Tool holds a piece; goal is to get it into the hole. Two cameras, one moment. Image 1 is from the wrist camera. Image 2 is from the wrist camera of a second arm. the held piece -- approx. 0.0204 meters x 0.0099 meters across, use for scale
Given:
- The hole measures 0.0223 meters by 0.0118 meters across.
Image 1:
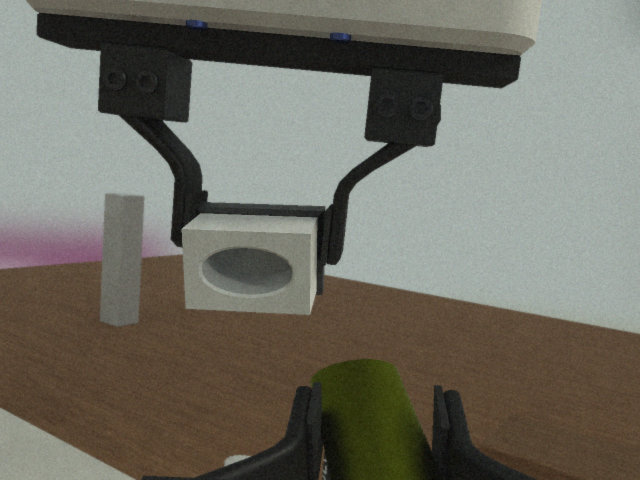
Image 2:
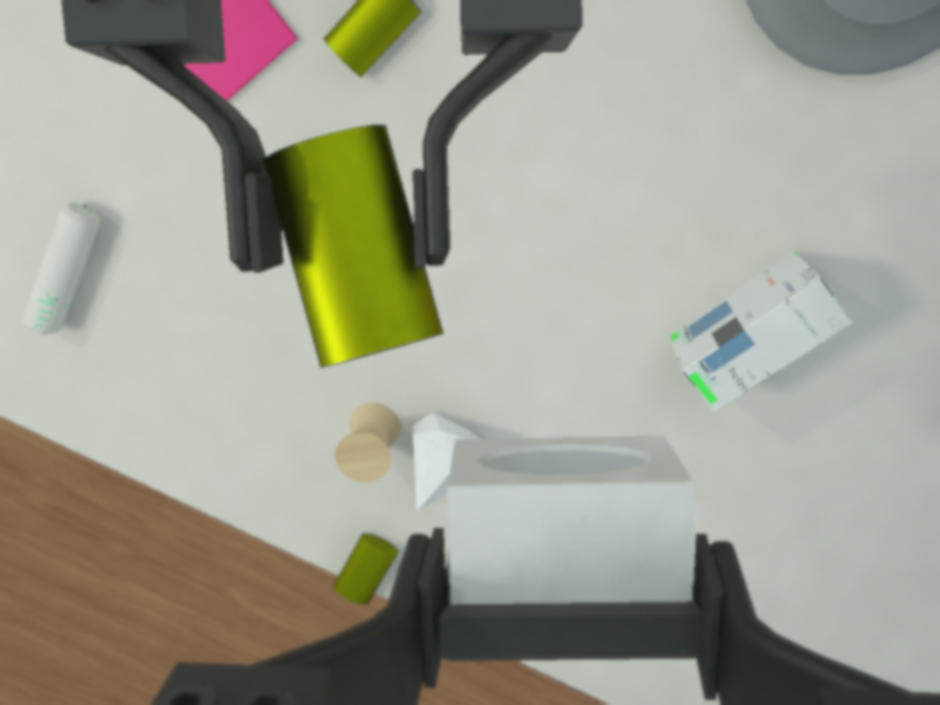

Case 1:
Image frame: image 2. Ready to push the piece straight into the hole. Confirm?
No. Tilt the piece's rear end 14° right and 12° toward the camera, pivoting on its tip. Turn it 2° clockwise, as seen from its rear end. Shift the piece 26 mm right and 21 mm toward the camera. Then push it straight in.
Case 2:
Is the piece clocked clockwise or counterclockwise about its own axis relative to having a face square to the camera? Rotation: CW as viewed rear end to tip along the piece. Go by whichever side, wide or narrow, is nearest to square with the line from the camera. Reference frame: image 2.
Clockwise
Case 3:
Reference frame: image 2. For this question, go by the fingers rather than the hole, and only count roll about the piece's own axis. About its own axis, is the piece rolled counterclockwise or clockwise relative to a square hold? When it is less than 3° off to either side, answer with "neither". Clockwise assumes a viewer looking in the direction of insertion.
neither
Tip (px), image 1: (354, 377)
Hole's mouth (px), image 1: (246, 272)
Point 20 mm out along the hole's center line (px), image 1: (226, 303)
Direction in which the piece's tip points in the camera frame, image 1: [-0.15, -0.45, 0.88]
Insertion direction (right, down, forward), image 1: [0.09, -0.28, 0.96]
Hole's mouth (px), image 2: (564, 458)
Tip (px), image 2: (382, 351)
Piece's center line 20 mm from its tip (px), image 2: (348, 228)
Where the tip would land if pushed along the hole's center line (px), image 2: (385, 423)
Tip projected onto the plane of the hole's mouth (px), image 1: (356, 353)
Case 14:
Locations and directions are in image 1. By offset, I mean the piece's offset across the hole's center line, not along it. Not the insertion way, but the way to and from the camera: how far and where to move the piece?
12 mm closer to the camera
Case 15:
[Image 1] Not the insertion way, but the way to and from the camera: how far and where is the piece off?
12 mm too far from the camera
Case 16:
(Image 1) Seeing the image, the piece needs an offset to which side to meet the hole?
The left
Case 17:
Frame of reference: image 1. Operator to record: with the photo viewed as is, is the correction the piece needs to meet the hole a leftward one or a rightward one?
Leftward
